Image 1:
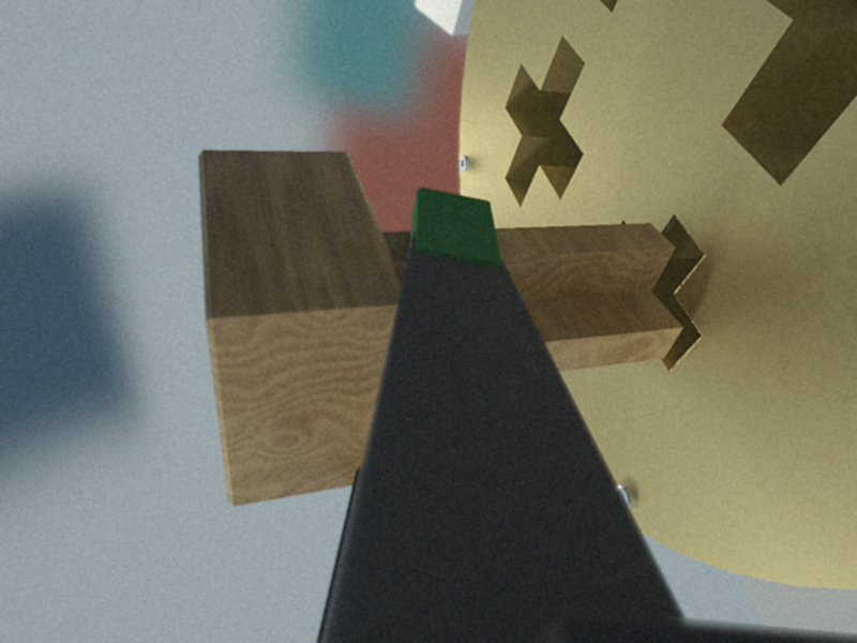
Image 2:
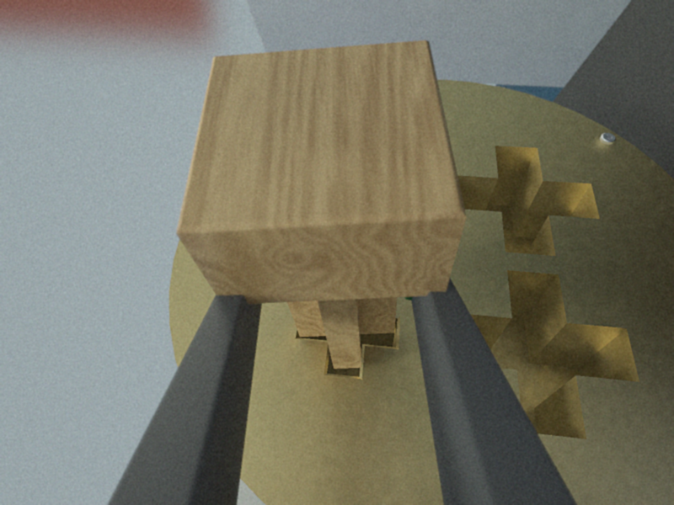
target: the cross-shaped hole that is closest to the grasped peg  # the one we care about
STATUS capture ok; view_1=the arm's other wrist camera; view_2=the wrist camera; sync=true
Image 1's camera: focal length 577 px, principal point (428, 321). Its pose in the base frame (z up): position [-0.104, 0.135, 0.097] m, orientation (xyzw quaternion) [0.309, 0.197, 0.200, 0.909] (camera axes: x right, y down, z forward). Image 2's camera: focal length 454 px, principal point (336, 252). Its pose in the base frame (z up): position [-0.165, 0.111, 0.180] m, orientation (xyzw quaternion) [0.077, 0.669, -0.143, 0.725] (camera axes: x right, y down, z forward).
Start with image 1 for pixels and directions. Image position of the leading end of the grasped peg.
(632, 293)
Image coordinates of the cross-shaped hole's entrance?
(645, 292)
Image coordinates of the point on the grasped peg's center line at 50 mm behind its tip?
(456, 308)
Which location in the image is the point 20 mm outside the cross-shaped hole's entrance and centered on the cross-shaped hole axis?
(581, 294)
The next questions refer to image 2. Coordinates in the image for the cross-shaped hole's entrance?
(348, 327)
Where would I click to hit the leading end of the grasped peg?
(346, 322)
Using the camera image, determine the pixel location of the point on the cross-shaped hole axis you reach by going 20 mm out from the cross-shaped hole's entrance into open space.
(347, 305)
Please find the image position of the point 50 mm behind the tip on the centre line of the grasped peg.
(337, 257)
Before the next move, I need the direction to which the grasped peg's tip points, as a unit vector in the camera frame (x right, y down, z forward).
[0.07, 0.53, 0.84]
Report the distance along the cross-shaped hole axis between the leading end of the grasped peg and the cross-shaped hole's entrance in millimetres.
3.5 mm
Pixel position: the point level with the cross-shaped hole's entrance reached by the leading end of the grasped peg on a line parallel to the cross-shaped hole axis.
(346, 326)
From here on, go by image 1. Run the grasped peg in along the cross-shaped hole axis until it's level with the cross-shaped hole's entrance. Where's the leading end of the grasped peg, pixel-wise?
(643, 293)
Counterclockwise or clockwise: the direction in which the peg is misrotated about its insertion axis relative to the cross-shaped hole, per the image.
counterclockwise
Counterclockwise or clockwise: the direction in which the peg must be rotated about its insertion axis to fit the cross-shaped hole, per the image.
clockwise
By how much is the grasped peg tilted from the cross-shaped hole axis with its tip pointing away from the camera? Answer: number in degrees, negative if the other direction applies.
-1
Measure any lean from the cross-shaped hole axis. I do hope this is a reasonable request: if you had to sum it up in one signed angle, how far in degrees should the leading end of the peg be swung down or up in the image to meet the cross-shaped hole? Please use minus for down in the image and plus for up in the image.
-2°
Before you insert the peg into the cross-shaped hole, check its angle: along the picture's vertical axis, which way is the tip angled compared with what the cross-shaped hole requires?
Up
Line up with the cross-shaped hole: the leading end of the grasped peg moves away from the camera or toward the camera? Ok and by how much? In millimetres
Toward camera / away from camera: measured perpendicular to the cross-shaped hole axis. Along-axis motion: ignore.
Toward, 0.8 mm
